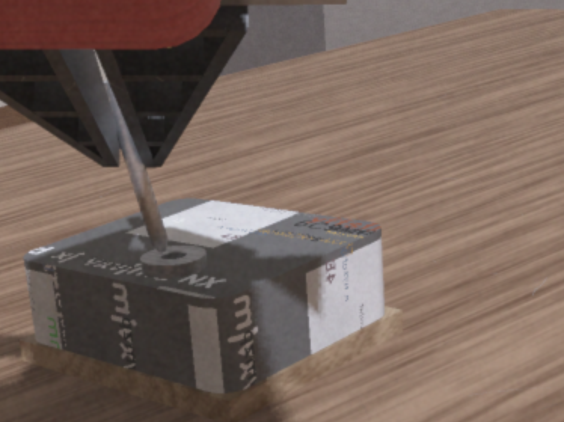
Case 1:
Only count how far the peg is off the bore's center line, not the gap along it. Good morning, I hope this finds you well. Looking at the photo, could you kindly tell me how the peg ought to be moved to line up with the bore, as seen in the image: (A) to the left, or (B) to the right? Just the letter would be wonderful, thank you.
B
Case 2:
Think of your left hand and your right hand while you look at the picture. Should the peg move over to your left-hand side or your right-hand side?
It should move over to the right-hand side.
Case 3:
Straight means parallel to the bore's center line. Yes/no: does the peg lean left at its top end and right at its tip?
yes
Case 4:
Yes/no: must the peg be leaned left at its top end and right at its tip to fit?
no
